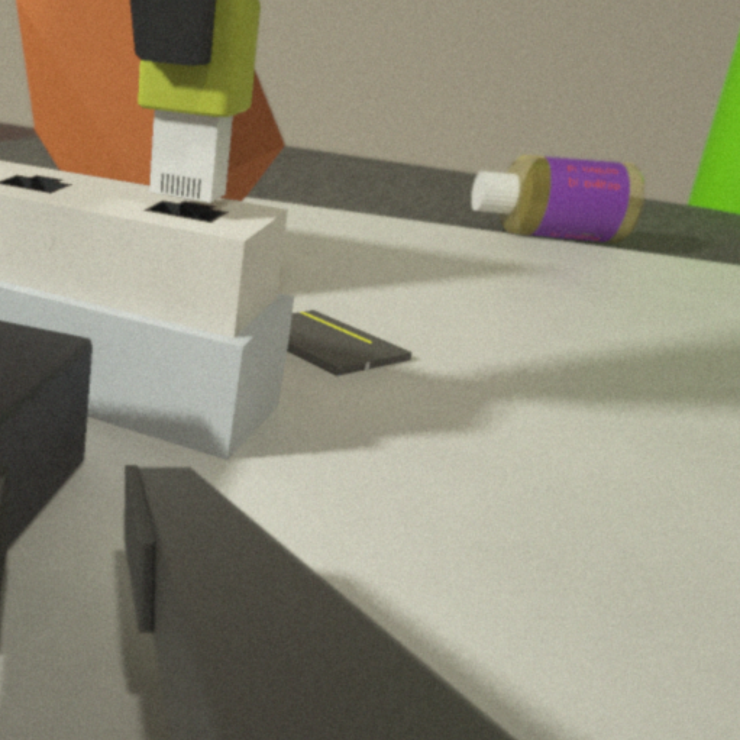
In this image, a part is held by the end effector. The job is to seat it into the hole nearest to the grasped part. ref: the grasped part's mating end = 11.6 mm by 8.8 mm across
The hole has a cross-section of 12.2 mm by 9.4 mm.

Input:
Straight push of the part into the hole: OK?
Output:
Yes. It's lined up and straight, so guide it straight in.
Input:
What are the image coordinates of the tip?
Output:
x=187, y=194
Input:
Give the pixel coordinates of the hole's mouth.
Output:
x=185, y=211
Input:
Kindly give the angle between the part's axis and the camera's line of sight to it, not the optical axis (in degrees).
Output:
75°
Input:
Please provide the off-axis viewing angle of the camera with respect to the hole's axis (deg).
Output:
74°
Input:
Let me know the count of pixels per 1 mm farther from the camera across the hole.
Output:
1.6
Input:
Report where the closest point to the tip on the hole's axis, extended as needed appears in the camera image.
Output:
x=187, y=194
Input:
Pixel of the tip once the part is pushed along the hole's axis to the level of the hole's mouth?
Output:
x=186, y=211
